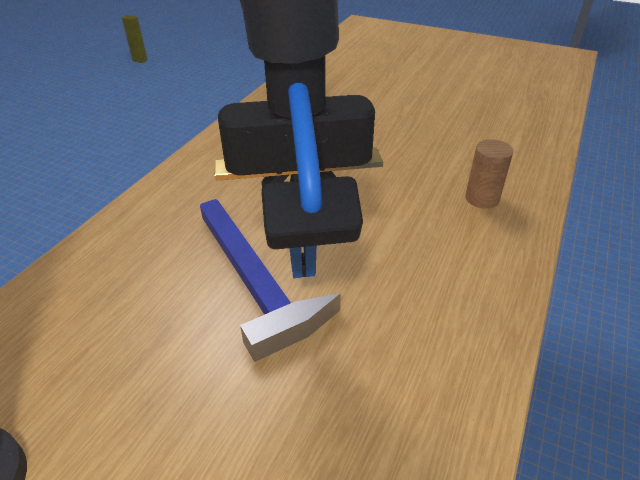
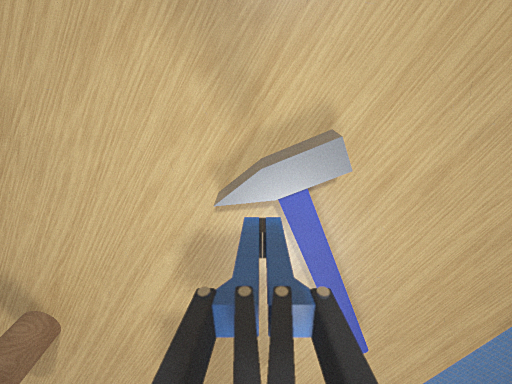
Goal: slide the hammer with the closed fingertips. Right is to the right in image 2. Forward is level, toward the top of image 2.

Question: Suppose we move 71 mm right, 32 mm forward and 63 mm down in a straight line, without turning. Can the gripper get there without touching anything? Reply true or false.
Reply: false
